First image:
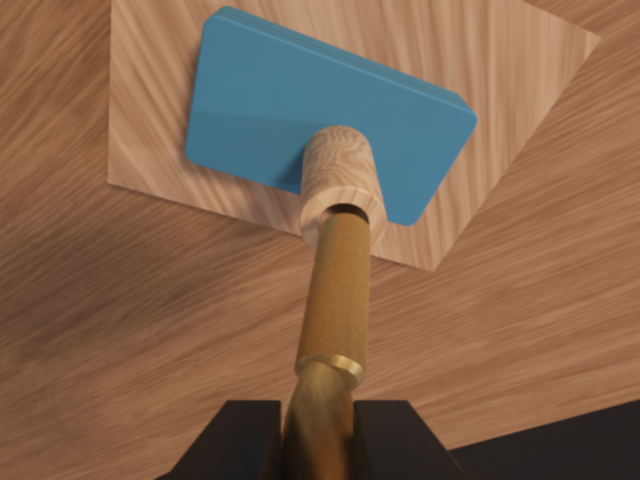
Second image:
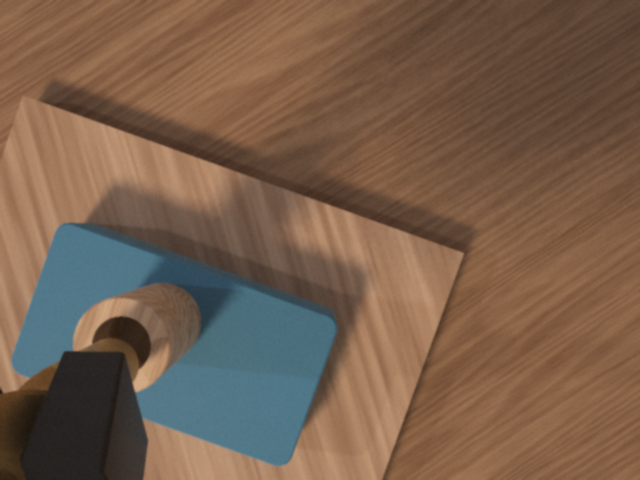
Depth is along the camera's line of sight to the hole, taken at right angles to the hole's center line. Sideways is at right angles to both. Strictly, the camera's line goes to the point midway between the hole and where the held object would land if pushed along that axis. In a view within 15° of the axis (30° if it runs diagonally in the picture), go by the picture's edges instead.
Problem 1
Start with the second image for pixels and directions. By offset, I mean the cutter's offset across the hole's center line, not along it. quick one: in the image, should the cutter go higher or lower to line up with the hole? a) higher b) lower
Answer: a
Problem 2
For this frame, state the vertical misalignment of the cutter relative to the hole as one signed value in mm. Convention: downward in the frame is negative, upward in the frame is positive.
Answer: -3 mm
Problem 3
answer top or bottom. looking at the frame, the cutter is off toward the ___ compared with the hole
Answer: bottom
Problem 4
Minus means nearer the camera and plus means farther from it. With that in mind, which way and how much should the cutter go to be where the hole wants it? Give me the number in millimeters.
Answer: -2 mm
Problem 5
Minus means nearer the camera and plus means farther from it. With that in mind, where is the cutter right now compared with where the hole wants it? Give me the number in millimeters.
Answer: +2 mm
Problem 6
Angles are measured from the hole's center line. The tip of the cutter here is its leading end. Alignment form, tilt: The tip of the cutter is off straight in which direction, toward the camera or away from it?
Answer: The tip is off straight by 8° away from the camera.
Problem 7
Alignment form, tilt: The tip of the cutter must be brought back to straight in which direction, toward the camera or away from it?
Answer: The tip must be brought back 8° toward the camera.
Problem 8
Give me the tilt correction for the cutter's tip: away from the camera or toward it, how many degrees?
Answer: Toward the camera, 8°
